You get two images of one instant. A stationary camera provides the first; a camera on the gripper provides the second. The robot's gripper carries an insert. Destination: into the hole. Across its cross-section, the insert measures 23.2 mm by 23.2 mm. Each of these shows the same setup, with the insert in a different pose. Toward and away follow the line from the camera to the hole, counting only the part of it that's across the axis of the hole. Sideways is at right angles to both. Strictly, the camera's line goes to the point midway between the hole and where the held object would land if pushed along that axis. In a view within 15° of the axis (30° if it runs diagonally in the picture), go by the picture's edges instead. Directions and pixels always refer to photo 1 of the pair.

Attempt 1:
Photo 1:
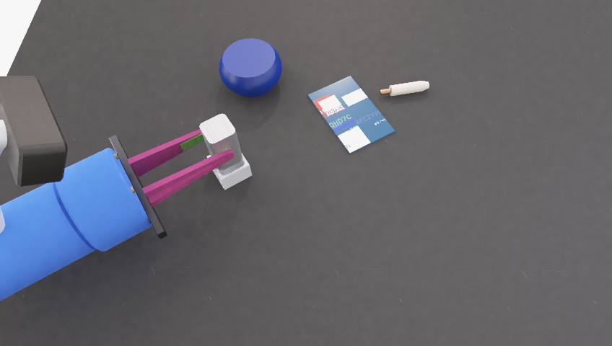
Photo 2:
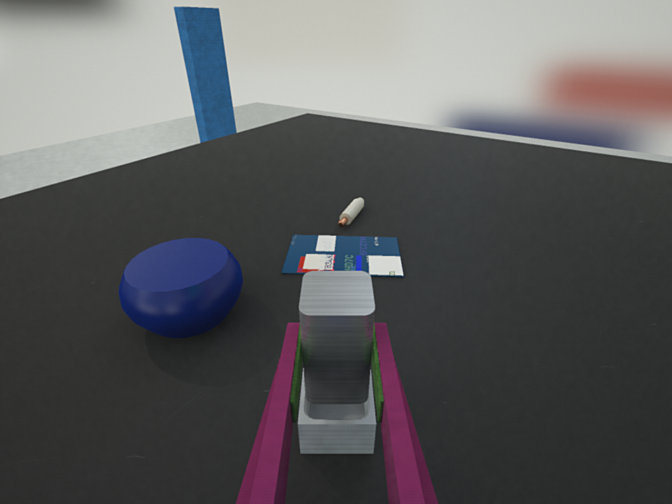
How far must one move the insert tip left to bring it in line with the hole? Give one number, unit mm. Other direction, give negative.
0.0
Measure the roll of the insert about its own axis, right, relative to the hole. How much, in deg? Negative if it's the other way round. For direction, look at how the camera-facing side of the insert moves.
0
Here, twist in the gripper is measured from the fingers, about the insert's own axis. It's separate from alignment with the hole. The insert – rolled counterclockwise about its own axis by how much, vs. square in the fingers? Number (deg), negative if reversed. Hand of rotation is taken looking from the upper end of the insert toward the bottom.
0
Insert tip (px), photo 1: x=226, y=156
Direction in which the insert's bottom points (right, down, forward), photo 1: [0.02, 0.49, 0.87]

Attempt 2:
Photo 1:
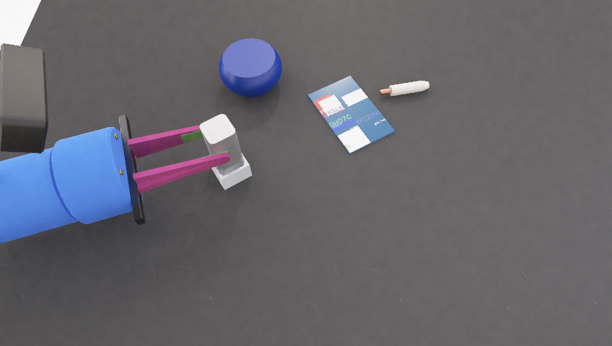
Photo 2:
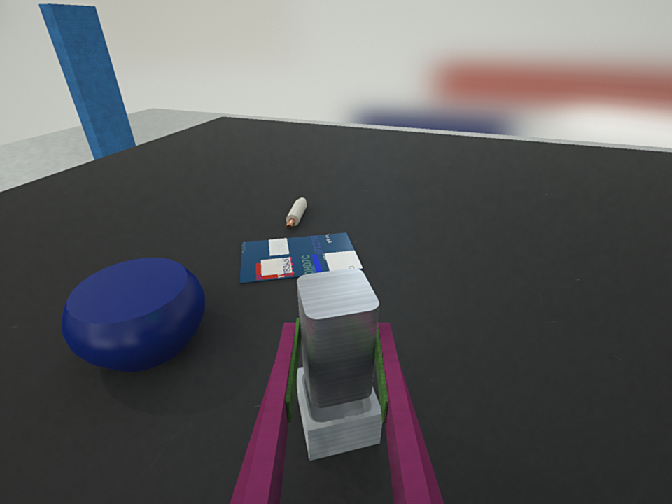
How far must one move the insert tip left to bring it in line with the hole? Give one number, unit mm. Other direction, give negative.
0.0
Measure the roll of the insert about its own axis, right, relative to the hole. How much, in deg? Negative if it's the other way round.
0
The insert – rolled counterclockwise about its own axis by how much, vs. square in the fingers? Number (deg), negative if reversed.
14
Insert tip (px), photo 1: x=226, y=156
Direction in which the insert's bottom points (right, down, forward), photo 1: [0.01, 0.49, 0.87]
